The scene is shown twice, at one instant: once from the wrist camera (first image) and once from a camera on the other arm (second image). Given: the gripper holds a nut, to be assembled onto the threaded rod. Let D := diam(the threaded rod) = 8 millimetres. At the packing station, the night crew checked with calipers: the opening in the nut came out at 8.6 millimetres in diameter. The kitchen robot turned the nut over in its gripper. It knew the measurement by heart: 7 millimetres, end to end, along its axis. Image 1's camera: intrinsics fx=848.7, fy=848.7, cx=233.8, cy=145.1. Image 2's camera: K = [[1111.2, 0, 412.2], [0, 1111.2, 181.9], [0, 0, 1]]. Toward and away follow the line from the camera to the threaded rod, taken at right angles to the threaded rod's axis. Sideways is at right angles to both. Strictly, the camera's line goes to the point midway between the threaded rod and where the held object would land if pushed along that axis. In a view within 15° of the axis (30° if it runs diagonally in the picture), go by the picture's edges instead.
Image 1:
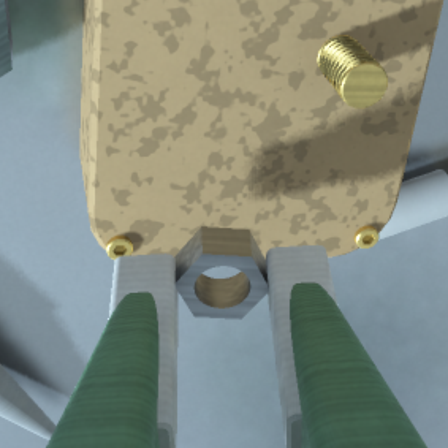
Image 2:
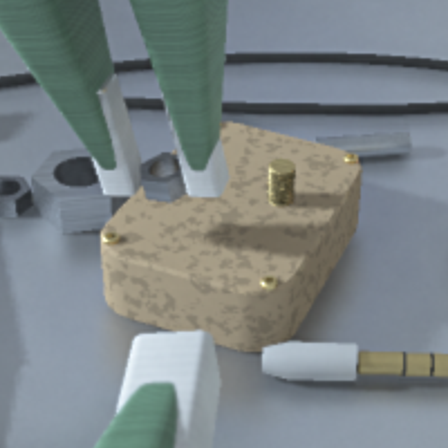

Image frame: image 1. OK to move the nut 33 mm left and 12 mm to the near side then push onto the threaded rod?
Not yet. That move goes the wrong way. Tilt the nut's tail end 11° right, pivoting on its leading end. Move the nut 33 mm right and 12 mm to the near side. Then push it straight on.
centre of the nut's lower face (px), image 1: [220, 258]
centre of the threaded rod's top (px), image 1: [365, 86]
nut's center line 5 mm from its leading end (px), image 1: [222, 279]
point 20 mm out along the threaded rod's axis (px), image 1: [418, 148]
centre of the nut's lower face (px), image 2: [170, 187]
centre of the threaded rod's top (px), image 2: [282, 165]
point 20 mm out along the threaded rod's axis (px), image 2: [284, 106]
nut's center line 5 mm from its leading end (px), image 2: [166, 172]
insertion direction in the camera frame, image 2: [-0.10, 0.82, 0.57]
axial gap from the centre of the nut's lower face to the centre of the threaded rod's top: 4 mm
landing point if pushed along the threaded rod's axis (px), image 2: [170, 200]
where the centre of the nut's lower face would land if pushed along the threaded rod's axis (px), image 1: [215, 243]
